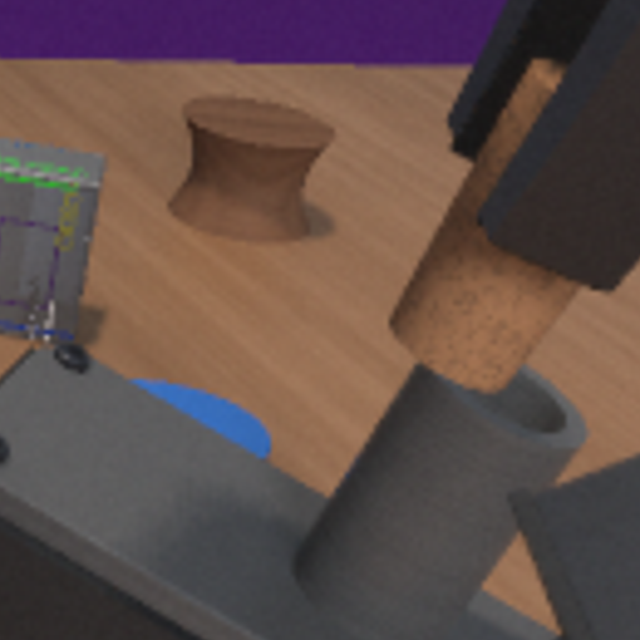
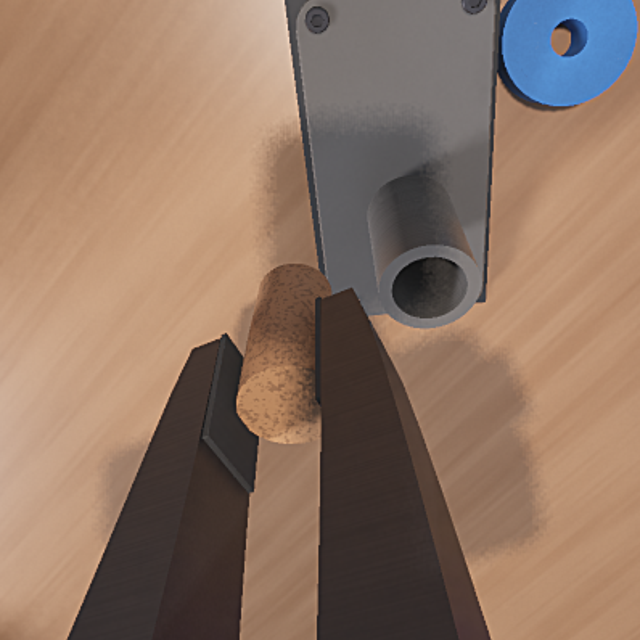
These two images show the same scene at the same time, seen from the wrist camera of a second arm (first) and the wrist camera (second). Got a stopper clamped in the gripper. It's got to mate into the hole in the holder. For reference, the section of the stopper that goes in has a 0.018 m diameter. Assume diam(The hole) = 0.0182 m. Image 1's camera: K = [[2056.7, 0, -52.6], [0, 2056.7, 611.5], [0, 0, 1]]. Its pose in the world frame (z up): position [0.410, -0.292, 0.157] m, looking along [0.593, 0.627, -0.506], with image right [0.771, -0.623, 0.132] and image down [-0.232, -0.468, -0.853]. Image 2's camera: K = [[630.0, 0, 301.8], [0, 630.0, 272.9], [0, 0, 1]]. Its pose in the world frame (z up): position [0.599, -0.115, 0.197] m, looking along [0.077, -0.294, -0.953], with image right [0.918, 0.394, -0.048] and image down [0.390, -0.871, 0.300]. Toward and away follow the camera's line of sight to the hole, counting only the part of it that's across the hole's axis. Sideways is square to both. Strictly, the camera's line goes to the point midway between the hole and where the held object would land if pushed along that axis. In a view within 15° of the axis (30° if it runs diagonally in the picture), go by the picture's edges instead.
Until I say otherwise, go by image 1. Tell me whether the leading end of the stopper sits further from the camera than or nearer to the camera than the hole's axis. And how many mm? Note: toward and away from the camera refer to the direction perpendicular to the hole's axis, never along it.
Nearer, 31.6 mm

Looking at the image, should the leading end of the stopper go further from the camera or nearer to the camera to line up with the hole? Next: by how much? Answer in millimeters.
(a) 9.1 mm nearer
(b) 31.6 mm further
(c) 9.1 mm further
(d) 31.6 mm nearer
b

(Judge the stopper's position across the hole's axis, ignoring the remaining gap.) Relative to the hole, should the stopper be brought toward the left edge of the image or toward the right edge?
It should be brought toward the right edge.

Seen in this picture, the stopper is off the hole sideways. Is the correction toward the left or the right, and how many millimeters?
Toward the right, 9.0 mm

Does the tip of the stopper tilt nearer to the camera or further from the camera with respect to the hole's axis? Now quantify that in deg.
0 deg
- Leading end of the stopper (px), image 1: [448, 350]
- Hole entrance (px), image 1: [507, 391]
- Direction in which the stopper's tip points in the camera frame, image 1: [-0.39, 0.74, 0.56]
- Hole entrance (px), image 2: [429, 288]
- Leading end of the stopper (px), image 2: [295, 294]
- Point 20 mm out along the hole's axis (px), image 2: [443, 342]
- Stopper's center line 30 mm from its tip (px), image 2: [291, 391]
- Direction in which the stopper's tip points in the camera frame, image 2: [0.01, -0.56, 0.83]
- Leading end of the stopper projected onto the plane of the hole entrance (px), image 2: [296, 262]
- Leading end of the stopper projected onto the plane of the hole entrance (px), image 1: [395, 432]
